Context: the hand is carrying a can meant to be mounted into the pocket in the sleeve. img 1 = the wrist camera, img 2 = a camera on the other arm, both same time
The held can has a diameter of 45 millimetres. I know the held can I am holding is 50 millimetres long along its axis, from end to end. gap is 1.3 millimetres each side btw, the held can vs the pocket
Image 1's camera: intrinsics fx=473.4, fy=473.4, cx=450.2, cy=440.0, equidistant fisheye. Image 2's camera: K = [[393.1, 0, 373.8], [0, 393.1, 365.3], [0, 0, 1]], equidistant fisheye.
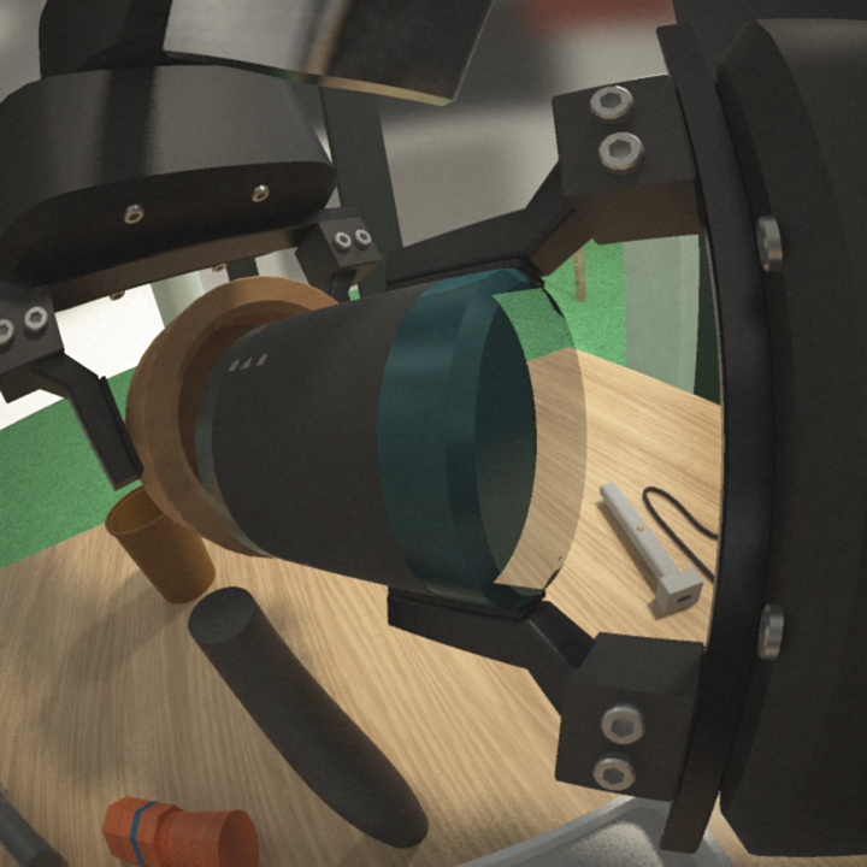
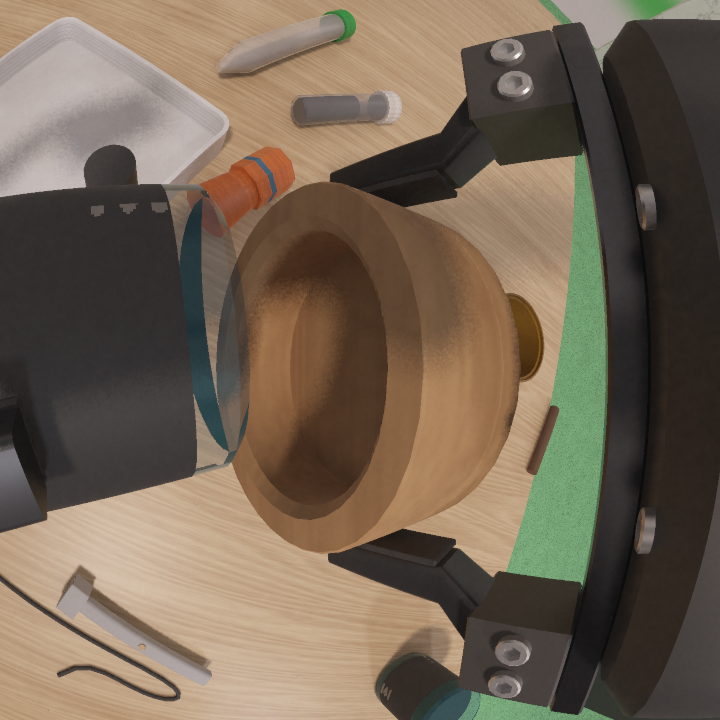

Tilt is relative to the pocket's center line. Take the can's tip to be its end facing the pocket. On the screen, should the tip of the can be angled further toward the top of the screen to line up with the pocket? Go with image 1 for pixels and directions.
No
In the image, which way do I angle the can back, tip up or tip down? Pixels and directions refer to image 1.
Tip down
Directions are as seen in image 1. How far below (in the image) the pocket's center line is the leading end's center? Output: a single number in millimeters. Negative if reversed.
5.2
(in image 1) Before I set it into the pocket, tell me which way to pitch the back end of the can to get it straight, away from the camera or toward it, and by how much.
Toward the camera by 10°
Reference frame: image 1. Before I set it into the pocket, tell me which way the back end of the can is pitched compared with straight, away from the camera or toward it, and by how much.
Away from the camera by 10°
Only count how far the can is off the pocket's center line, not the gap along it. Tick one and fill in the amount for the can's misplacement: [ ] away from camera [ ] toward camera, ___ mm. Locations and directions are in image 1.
Toward camera, 5.2 mm
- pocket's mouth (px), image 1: (283, 414)
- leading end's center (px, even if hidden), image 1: (292, 439)
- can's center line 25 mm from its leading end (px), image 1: (394, 439)
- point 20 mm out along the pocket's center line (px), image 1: (333, 408)
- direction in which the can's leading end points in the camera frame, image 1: [-0.86, 0.00, 0.52]
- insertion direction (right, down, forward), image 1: [-0.75, 0.01, 0.67]
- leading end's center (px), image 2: (203, 326)
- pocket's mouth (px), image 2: (279, 367)
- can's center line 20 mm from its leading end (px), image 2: (82, 344)
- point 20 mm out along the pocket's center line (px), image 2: (163, 366)
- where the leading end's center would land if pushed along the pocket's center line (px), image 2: (270, 330)
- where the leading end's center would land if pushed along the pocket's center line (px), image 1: (264, 440)
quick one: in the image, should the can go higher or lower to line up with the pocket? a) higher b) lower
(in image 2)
b
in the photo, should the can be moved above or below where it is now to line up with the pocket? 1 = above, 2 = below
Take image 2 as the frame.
2
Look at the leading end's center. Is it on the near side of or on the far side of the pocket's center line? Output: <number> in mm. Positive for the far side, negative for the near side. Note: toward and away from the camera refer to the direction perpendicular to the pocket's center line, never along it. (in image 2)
3.7
